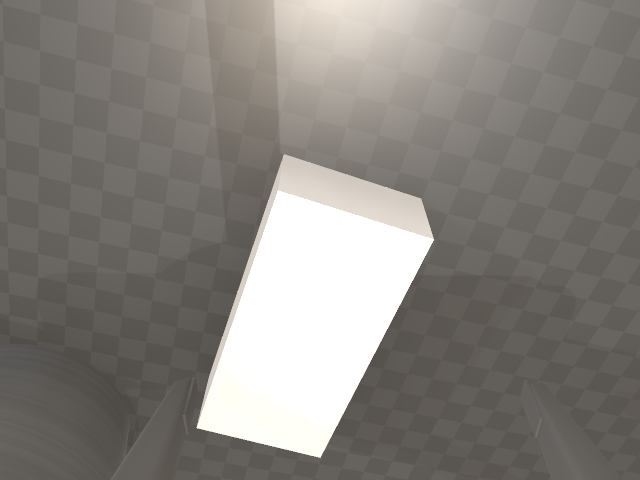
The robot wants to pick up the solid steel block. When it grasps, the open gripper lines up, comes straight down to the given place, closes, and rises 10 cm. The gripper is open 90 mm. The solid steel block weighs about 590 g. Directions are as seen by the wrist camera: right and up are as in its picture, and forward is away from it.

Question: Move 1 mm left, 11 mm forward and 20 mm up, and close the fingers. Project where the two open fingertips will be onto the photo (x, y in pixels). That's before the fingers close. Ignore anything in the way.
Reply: (201, 308) and (504, 311)

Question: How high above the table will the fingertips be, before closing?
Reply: 7 mm

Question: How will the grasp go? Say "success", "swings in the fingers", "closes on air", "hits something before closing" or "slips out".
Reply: success
